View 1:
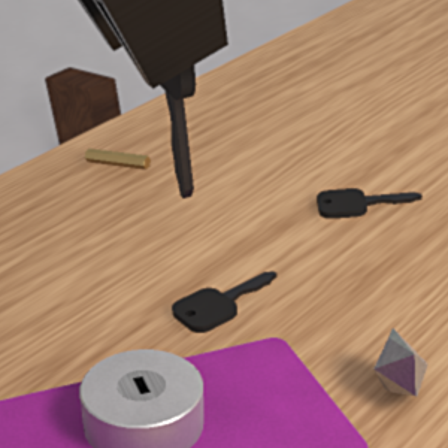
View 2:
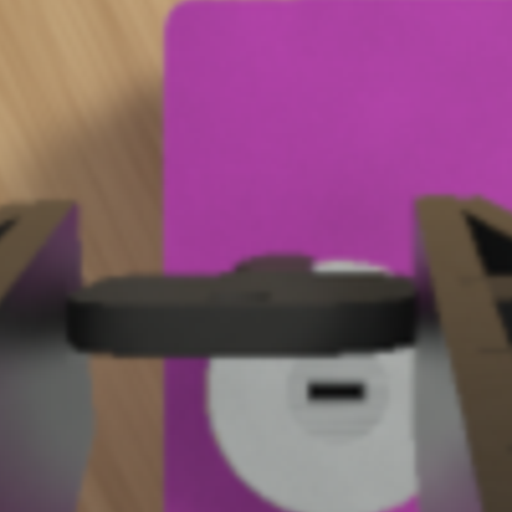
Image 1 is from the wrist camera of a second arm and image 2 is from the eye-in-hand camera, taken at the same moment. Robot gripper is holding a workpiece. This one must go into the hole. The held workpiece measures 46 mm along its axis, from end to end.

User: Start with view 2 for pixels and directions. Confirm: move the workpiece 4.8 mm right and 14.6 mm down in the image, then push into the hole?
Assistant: Not yet. Swing the workpiece's back end 6° up in the image, pivoting on its tip. Then make that move, and guide it straight in.
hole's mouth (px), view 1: (141, 385)
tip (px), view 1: (186, 196)
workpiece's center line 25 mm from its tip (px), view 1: (173, 88)
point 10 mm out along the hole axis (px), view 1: (139, 353)
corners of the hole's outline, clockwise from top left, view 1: (132, 378), (142, 376), (150, 392), (140, 394)
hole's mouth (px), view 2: (337, 391)
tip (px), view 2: (278, 265)
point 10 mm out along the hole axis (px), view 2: (337, 398)
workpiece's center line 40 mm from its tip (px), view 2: (242, 318)
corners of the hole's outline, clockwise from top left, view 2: (308, 380), (367, 380), (367, 402), (308, 403)
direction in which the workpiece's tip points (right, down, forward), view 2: [0.06, 0.09, 0.99]
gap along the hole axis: 47.7 mm
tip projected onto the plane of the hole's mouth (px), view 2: (297, 270)
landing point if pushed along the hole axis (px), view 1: (188, 362)
